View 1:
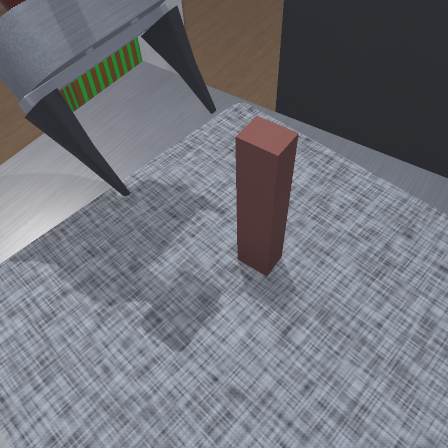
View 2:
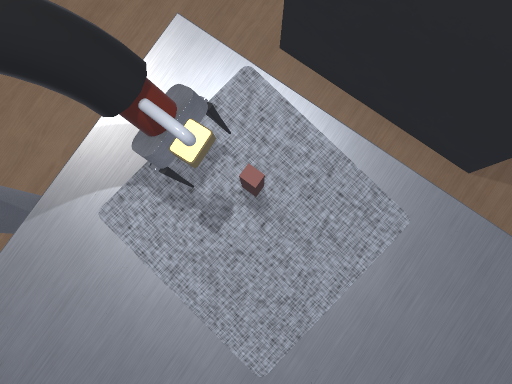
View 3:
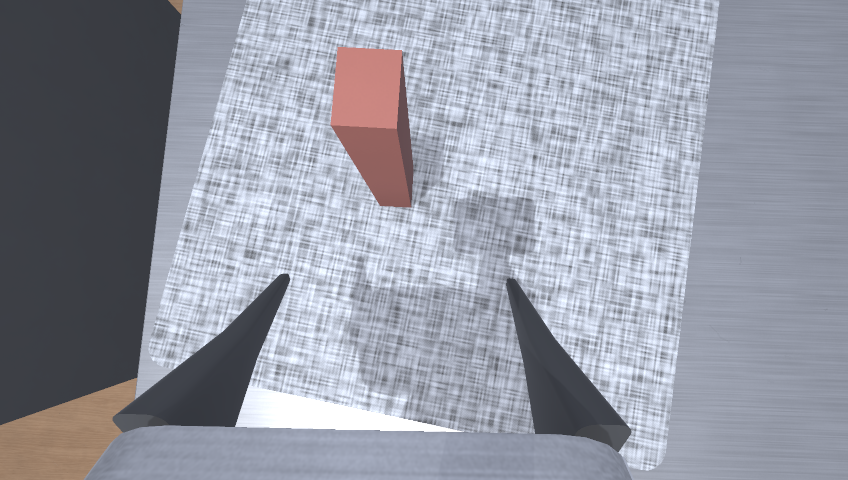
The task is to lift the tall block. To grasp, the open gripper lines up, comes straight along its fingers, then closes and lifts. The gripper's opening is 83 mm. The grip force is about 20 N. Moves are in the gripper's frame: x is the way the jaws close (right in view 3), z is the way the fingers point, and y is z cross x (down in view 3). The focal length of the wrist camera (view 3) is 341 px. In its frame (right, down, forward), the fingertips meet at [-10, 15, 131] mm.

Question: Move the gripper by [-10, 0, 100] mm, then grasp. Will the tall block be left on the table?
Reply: No.

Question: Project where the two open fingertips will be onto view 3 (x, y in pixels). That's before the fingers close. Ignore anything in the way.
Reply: [328, 173] and [460, 176]

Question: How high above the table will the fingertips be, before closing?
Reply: 9 mm
